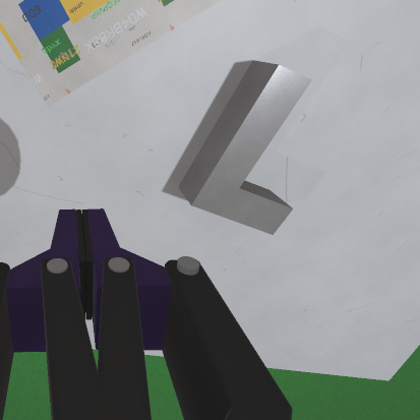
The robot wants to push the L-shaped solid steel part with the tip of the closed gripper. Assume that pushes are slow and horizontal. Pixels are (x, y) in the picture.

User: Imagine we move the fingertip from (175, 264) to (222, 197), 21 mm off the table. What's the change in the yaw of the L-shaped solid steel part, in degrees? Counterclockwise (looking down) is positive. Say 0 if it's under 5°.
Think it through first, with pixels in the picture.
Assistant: In the picture, it goes mostly up.
The center of mass is at (239, 160). Projected to the push's height, it's at (244, 165).
The push's line passes through the center of mass.
Pushing up, through the center of mass, slides it with almost no turn.
Answer: 0
